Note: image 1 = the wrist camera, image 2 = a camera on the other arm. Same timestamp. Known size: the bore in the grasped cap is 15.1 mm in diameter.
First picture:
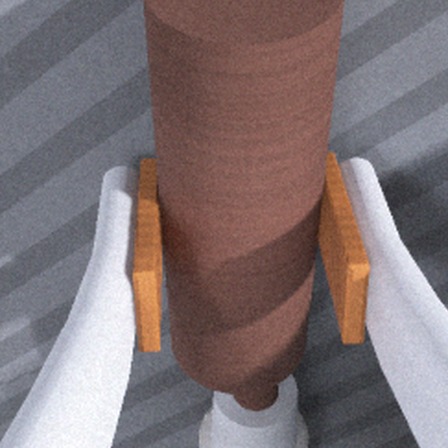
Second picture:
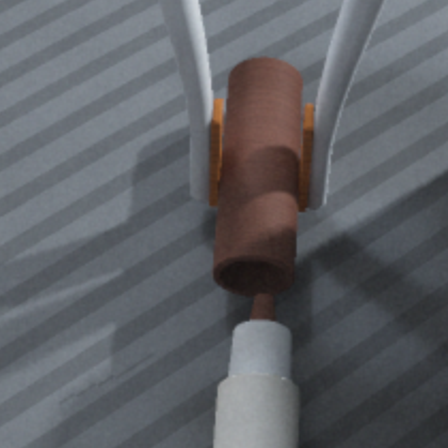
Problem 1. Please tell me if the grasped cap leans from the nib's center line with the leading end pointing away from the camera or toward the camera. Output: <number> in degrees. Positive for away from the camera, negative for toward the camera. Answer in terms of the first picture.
0
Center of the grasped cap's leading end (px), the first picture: (238, 337)
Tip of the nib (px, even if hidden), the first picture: (257, 357)
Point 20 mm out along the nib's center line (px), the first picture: (260, 267)
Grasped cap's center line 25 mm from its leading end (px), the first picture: (240, 212)
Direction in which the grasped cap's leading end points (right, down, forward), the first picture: [0.01, 0.65, 0.76]
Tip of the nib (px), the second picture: (264, 298)
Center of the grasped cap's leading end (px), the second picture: (253, 277)
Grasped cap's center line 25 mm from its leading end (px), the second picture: (259, 184)
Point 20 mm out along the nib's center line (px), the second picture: (268, 220)
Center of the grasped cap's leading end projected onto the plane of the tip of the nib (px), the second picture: (252, 297)
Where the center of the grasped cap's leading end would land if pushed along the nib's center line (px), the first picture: (238, 357)

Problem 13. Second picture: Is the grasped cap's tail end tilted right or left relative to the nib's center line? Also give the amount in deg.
0 deg
